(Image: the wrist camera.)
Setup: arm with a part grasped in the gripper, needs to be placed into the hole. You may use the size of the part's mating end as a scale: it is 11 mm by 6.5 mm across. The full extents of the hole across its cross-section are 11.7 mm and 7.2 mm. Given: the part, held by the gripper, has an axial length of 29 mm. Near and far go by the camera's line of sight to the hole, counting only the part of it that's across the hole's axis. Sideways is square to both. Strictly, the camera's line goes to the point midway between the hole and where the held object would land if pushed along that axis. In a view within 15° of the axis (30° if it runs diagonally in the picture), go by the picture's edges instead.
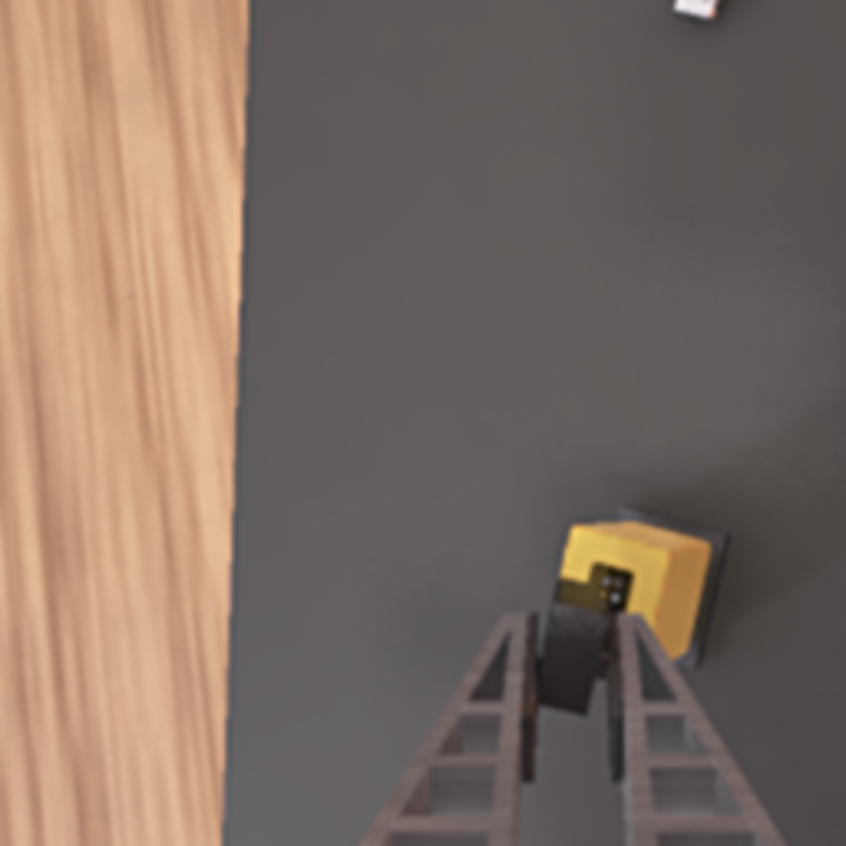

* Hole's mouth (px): (605, 603)
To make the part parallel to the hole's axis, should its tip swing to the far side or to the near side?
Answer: Near side
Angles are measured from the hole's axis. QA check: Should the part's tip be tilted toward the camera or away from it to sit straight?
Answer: The tip should be tilted 14° toward the camera.
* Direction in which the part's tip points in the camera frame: [0.00, 0.07, 1.00]
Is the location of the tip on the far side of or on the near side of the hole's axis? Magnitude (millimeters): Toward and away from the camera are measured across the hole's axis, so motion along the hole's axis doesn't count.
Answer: Far side, 3.5 mm
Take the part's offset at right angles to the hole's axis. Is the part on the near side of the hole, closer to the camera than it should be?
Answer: No
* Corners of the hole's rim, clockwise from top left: (592, 559), (636, 572), (618, 647), (574, 634)
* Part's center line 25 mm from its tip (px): (570, 652)
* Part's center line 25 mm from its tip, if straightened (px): (514, 634)
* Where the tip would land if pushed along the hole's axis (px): (585, 612)
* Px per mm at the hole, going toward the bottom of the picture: 6.7
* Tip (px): (571, 616)
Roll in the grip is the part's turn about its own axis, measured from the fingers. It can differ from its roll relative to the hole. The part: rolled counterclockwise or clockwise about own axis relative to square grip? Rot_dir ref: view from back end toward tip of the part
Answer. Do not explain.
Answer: Clockwise
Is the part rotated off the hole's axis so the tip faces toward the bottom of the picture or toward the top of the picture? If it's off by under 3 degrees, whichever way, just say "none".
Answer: Up
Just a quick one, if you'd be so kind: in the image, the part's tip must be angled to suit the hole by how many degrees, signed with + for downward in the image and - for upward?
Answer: +10°
